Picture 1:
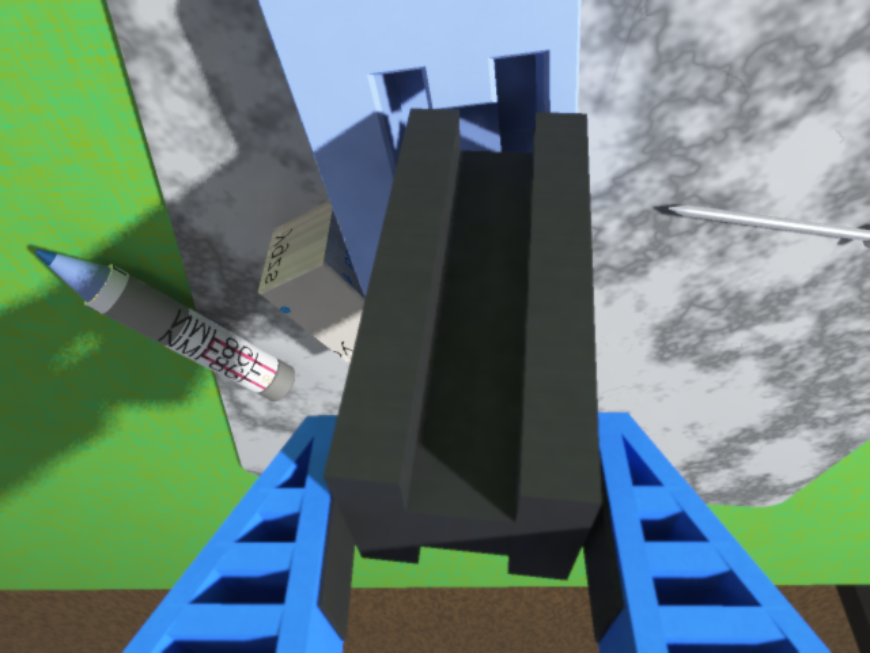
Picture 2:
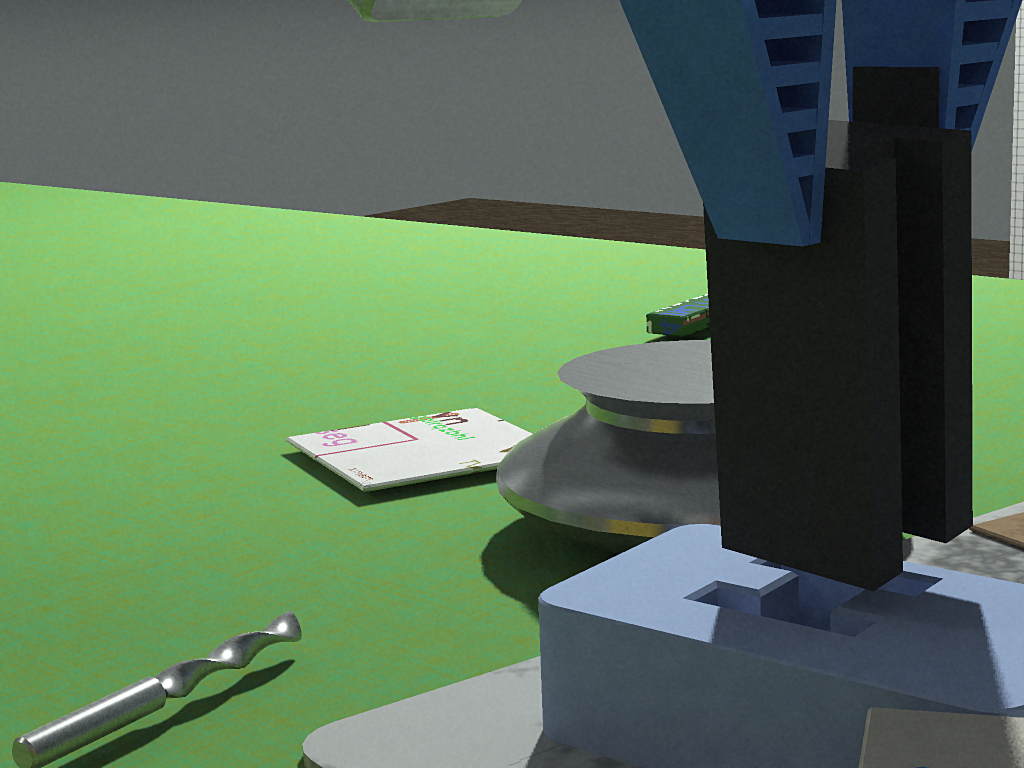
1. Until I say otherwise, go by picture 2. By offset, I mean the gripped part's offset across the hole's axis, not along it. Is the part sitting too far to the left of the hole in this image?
No
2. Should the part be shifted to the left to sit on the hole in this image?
Yes
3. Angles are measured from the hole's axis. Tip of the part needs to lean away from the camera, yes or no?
No
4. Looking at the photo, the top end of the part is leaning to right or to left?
left
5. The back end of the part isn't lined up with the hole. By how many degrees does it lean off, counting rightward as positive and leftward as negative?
-1.9°
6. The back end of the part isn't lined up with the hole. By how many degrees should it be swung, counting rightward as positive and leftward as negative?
+1.9°
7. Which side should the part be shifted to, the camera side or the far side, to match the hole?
The camera side, 3 mm.
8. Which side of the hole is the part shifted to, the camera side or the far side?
The far side, 3 mm.
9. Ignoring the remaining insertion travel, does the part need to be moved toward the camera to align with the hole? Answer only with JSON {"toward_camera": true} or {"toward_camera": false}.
{"toward_camera": true}
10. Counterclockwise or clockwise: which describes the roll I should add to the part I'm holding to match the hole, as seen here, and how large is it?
Counterclockwise, 5.9°.
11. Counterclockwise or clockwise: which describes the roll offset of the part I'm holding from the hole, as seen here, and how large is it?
Clockwise, 5.9°.
